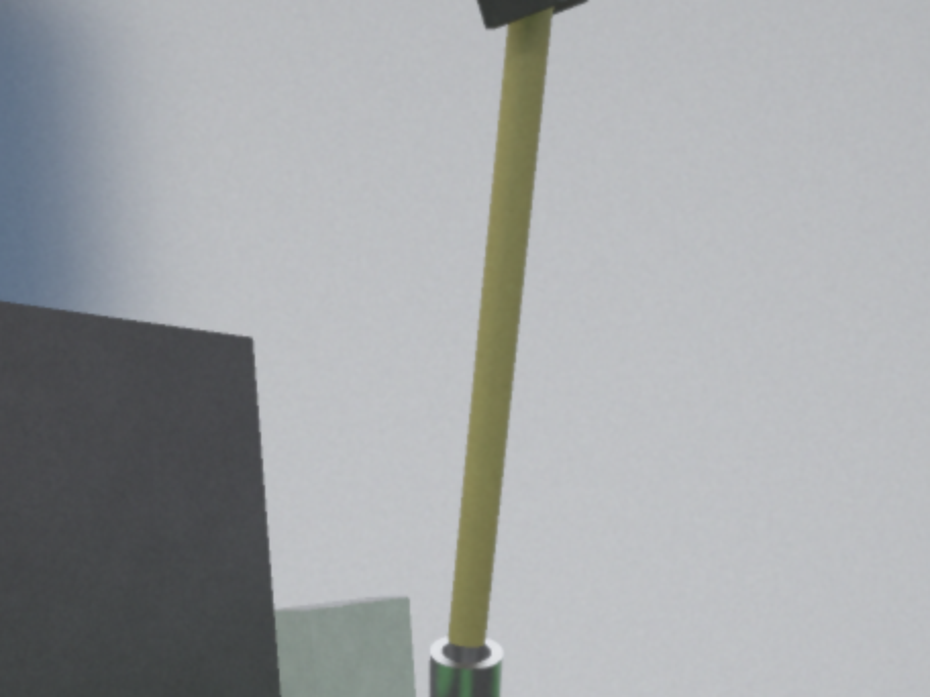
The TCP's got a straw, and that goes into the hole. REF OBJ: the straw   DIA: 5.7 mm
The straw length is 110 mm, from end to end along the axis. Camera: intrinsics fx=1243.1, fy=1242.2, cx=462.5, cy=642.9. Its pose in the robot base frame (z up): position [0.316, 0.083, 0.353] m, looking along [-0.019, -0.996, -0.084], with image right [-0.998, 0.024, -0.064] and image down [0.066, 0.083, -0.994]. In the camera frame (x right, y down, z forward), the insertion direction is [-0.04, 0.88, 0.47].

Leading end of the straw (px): x=466, y=641

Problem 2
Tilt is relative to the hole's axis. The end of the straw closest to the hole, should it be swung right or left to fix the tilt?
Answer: It should be swung right.

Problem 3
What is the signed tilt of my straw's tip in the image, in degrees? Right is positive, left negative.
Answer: -3.3°
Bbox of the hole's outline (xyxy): [441, 639, 491, 663]
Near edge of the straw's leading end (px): x=466, y=646
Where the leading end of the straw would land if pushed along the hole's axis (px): x=466, y=651
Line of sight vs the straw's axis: 73.7 deg

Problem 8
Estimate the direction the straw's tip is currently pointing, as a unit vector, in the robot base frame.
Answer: [0.15, -0.21, -0.97]

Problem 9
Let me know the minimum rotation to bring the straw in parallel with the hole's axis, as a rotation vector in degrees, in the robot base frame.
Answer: [-11, 3, -2]
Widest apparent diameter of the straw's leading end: 38 px
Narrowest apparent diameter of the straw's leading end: 11 px
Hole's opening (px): x=466, y=651
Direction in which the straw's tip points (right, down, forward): [-0.10, 0.95, 0.28]
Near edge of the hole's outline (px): x=466, y=663

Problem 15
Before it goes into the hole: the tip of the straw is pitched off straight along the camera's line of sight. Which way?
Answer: Toward the lens

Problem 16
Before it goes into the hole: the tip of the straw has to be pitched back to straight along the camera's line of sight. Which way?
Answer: Away from the lens
